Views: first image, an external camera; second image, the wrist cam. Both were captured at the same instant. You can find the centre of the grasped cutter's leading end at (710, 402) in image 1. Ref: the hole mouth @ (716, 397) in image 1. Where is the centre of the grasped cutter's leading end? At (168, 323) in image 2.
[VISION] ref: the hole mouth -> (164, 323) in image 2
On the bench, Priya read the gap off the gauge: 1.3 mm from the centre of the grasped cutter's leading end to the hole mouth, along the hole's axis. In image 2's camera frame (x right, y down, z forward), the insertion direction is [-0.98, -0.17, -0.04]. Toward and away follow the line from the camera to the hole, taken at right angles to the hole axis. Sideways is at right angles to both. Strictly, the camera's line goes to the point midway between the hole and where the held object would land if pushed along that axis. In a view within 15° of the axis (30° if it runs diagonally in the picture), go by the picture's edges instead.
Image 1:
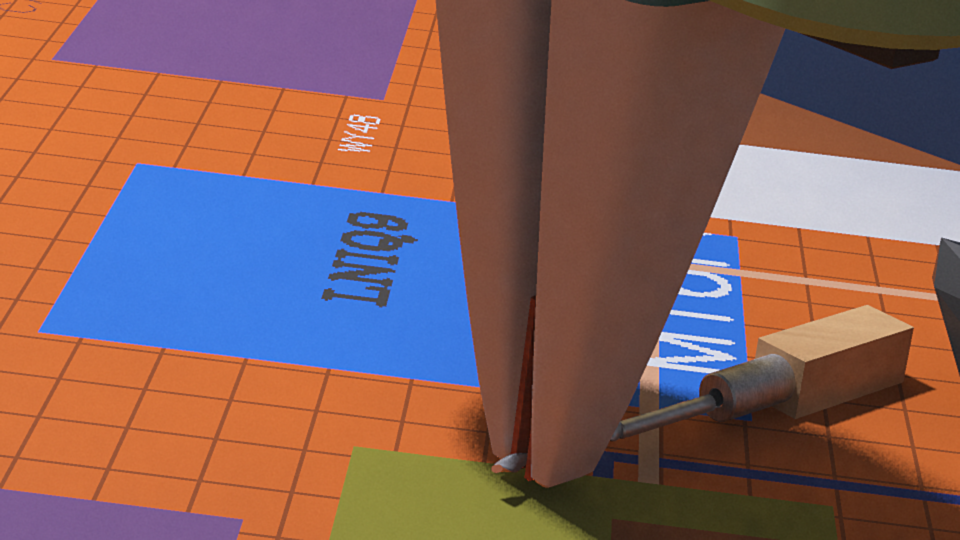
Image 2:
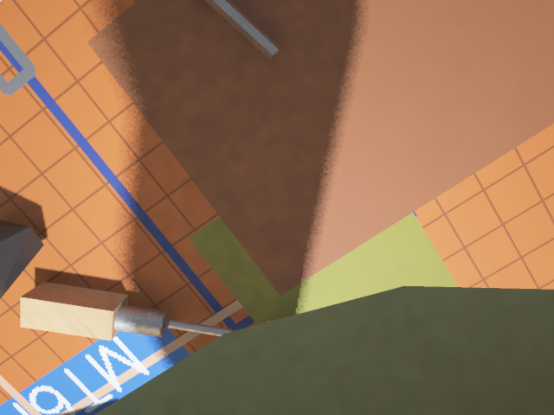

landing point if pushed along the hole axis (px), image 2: (165, 322)
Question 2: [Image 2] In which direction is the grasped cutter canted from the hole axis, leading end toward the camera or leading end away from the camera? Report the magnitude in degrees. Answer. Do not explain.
0°
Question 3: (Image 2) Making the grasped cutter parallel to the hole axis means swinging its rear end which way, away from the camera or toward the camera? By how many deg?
0°
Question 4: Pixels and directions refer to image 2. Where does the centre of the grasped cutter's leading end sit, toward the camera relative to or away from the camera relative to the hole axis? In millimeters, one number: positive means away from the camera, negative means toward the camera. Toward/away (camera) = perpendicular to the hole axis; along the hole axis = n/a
0.6
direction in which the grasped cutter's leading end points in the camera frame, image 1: [0.75, -0.18, 0.64]
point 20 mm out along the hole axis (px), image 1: (643, 421)
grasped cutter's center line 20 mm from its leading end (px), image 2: (219, 331)
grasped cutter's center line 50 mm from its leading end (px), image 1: (518, 461)
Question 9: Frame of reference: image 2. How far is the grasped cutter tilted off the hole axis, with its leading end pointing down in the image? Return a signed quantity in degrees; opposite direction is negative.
0
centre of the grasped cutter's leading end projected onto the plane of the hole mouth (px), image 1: (715, 400)
